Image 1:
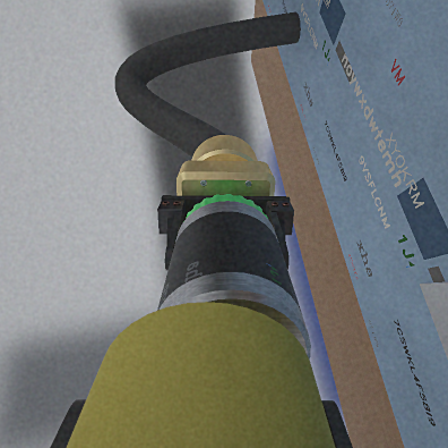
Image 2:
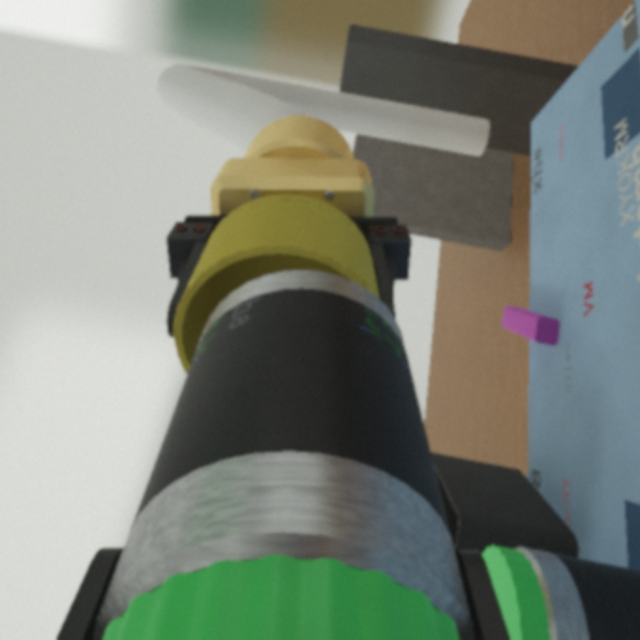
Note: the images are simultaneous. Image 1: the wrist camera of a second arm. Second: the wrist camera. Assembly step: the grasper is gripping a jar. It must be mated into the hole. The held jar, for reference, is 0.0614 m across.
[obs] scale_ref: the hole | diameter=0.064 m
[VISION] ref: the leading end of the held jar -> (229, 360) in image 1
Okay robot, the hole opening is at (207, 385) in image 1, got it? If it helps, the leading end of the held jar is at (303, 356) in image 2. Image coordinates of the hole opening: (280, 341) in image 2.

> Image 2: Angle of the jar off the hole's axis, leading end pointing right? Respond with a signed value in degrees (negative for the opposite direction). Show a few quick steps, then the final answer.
Leading end at (303, 356)
50 mm back along its center line: (294, 515)
If it were straight, that would be at (296, 514)
The difference has a component of 2.0 px left
At about 4.8 px/mm, that's 2.0 / 4.8 = 0.4 mm
Its rear end leans asin(0.4 / 50) = 0° that way
=> 0

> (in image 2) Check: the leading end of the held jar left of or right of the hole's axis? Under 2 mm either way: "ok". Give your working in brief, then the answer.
Leading end at (303, 356), hole at (280, 341)
Gap along the axis ≈ 11.6 mm
Pushed straight in, it lands at (304, 332)
Its miss has a component of 23.0 px right
Scale that way ≈ 3.08 px/mm
Offset = 23.0 / 3.08 = 7.5 mm
=> Right

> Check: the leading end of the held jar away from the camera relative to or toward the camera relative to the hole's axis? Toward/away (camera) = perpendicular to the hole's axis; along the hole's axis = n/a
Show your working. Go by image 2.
Image 2: leading end at (303, 356), hole at (280, 341)
Image 1: leading end at (229, 360), hole at (207, 385)
Let g be the gap along the axis, d the offset away from image 2's camera, and s the offset to the right in image 2
s ≈ 7.5 mm
In image 2 it looks 3.7 mm out along the axis: 0.61 g + 0.79 d - 0.03 s = 3.7
In image 1 it looks 7.7 mm out along the axis: 0.81 g + 0.58 d + 0.07 s = 7.7
Solving: g = 11.9 mm, d = -4.2 mm
=> Toward
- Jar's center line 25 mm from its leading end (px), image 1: (228, 309)
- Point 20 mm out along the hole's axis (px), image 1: (210, 334)
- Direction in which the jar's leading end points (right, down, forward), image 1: [0.02, 0.34, -0.94]
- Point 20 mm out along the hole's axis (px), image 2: (275, 384)
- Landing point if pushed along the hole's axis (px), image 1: (230, 392)
